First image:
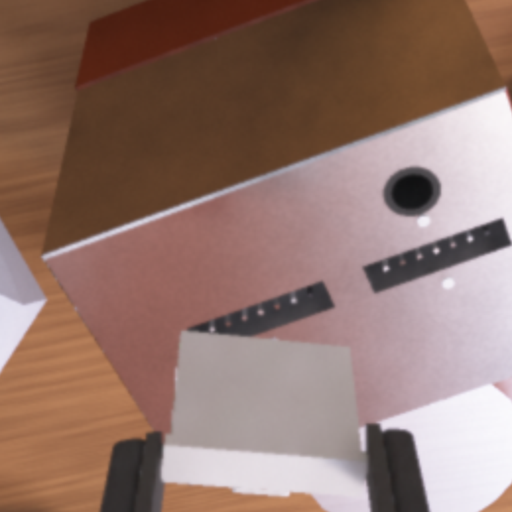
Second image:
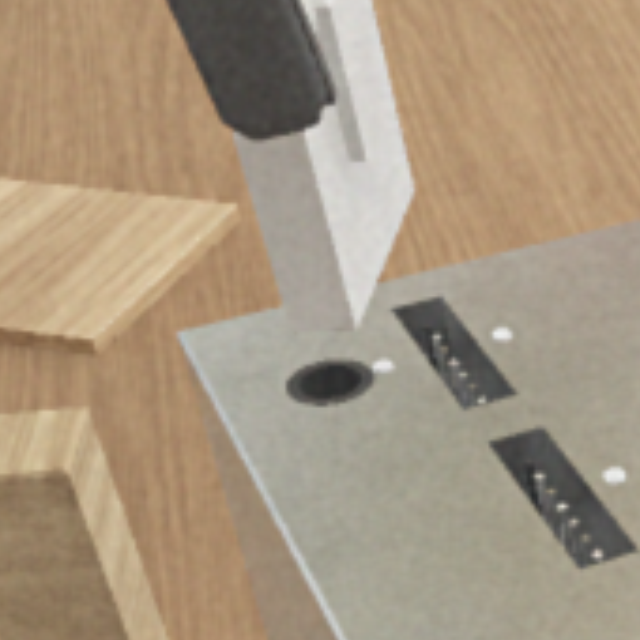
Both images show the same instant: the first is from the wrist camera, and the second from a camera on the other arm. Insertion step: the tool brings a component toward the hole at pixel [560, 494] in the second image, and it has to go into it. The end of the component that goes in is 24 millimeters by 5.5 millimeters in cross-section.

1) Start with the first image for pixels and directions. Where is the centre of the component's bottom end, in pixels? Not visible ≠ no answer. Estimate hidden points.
(263, 352)
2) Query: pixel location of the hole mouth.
(261, 317)
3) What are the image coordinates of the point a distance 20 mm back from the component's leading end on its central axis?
(264, 450)
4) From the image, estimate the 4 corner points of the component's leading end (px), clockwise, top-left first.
(181, 329), (349, 345), (343, 375), (177, 360)
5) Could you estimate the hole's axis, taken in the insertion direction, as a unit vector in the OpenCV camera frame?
[-0.10, -0.53, 0.84]
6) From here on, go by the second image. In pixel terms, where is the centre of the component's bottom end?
(356, 259)
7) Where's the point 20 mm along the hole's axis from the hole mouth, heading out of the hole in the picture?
(535, 314)
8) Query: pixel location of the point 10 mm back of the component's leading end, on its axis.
(329, 152)
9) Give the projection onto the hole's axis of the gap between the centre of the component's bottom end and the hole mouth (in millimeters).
26.7 mm
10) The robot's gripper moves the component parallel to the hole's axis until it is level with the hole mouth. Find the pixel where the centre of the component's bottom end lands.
(408, 508)
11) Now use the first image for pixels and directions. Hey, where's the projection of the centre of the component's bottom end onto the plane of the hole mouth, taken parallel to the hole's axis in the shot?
(257, 246)
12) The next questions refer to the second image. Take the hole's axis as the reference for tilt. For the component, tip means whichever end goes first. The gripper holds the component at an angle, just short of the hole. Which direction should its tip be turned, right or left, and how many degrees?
Left, 2 degrees
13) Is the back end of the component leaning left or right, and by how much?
Left, 2°
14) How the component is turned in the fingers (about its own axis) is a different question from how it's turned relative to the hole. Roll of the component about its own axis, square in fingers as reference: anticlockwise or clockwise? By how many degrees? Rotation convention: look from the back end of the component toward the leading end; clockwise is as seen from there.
clockwise, 9 degrees
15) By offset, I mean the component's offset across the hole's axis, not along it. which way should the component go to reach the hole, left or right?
right
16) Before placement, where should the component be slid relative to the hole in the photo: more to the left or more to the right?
It should be slid more to the right.
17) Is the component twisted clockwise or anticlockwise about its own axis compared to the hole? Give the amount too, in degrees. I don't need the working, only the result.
clockwise, 30 degrees
